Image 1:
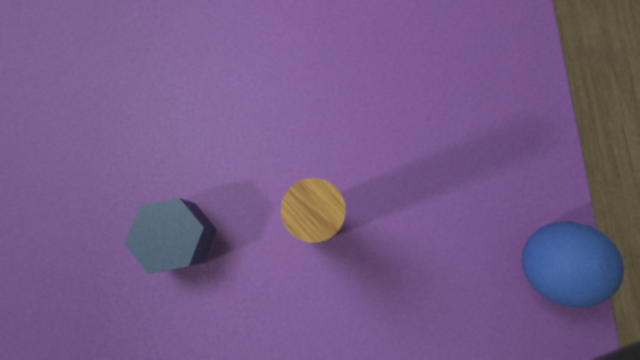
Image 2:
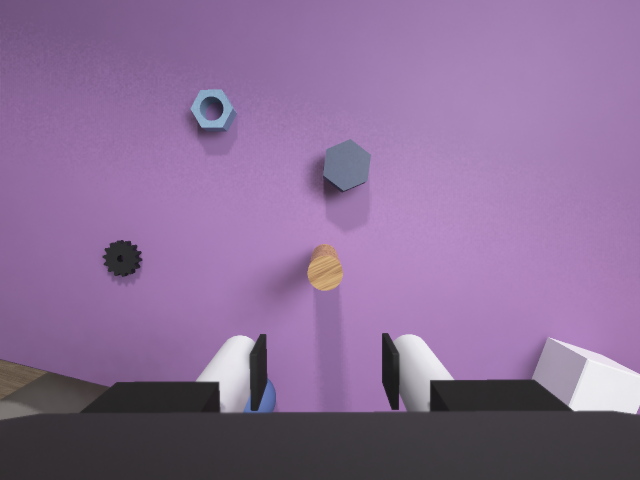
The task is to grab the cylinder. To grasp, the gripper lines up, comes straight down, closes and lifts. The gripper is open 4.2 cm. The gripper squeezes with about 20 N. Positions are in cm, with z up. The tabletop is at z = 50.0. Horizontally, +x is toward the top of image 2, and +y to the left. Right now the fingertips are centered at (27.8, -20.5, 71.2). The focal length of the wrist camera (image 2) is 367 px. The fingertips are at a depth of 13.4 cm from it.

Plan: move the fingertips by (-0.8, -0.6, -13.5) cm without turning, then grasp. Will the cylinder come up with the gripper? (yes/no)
no

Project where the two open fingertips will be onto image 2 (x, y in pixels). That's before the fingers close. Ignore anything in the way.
(303, 296) and (360, 295)
